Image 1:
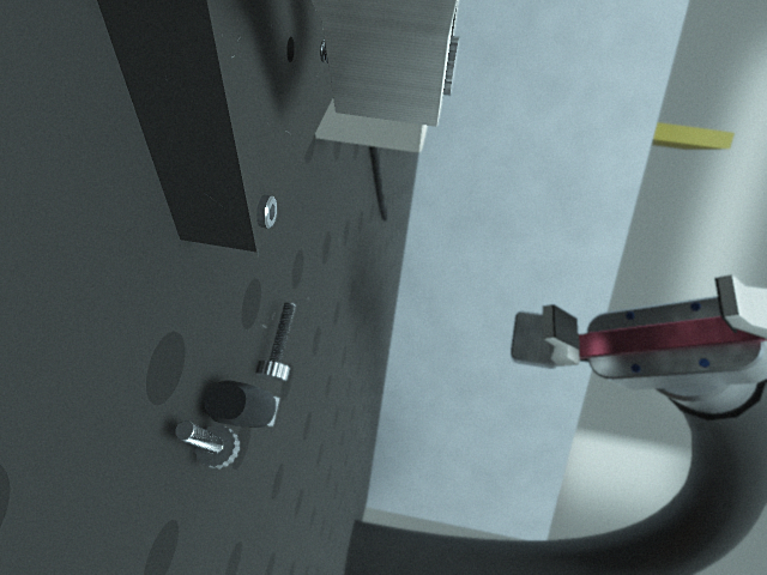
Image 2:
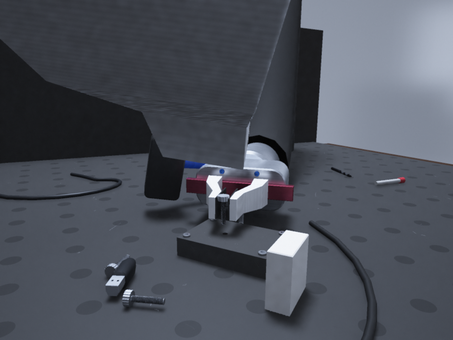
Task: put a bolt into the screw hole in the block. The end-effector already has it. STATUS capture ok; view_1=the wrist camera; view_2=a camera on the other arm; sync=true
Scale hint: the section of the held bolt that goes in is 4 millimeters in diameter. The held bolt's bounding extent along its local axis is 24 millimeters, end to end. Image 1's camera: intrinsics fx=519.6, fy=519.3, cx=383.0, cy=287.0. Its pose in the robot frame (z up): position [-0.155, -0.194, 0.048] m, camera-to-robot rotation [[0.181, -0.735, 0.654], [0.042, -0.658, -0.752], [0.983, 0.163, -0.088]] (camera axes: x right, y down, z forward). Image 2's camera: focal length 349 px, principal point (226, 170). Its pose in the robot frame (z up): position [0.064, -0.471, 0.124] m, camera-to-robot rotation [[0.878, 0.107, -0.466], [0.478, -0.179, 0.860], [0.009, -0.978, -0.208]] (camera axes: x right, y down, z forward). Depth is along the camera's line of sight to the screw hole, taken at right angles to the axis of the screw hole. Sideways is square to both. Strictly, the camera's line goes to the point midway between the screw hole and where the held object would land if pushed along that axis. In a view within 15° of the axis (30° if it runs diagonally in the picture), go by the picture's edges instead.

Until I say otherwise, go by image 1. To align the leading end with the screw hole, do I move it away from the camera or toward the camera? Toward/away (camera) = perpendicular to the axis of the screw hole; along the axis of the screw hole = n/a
away
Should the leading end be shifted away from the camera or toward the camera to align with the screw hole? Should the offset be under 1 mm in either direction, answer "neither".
away
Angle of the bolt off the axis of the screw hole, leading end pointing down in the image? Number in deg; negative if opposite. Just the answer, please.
0.3
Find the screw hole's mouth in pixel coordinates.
(290, 49)
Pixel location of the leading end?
(322, 50)
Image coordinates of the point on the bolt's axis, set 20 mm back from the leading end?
(432, 64)
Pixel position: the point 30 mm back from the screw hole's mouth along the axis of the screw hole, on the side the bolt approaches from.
(449, 70)
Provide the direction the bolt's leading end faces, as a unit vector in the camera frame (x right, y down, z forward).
[-0.98, -0.16, 0.10]
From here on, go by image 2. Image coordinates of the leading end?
(223, 224)
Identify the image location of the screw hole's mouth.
(225, 233)
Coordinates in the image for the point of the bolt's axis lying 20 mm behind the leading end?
(223, 200)
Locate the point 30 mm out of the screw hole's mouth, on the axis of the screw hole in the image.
(225, 197)
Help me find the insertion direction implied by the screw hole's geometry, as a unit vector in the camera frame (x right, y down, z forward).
[-0.01, 0.98, 0.21]
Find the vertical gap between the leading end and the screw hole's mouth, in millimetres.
7.0 mm
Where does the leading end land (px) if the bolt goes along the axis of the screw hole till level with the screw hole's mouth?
(223, 232)
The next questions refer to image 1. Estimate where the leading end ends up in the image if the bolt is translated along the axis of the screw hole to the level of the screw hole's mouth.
(285, 46)
